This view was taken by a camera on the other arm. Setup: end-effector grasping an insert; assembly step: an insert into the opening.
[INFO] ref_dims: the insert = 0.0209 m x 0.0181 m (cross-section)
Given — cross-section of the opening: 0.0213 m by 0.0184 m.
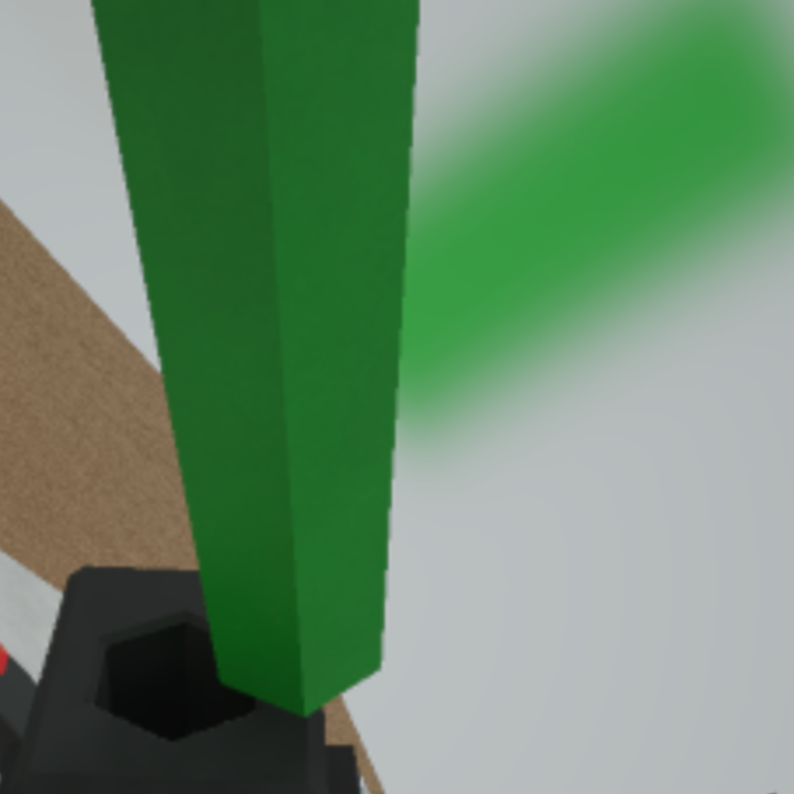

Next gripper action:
Tilt the insert's tail end 6° right and 18° away from the camera, pivoting on its tip. Roll it 4° clockwise, as seen from its tail end. Move the insert 13.7 mm left. Then slide it straight in.
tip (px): (296, 636)
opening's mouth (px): (178, 671)
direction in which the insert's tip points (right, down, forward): [0.09, 0.58, 0.81]
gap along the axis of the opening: 5.8 mm
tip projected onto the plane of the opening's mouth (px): (294, 674)
